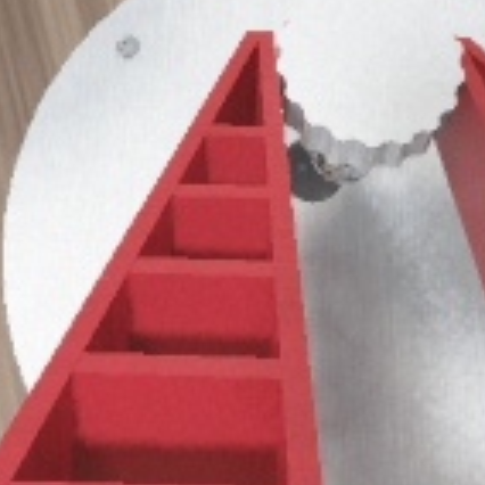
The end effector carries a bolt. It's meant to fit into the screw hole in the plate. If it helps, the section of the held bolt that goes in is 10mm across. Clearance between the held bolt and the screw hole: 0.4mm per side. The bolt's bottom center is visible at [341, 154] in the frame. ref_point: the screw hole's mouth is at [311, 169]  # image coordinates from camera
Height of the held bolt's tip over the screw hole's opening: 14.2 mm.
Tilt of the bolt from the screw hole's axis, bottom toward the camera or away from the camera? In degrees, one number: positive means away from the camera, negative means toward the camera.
-2

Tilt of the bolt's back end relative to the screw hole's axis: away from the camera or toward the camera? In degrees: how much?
away, 2°

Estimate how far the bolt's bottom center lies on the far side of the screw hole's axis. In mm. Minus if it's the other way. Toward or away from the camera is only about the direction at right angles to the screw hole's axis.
-1
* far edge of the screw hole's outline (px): [319, 138]
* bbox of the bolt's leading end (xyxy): [310, 124, 373, 184]
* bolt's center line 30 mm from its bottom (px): [366, 69]
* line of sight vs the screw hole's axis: 19°
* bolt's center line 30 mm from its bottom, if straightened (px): [363, 76]
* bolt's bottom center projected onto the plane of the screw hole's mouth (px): [333, 182]
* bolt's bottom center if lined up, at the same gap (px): [317, 139]
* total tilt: 2°
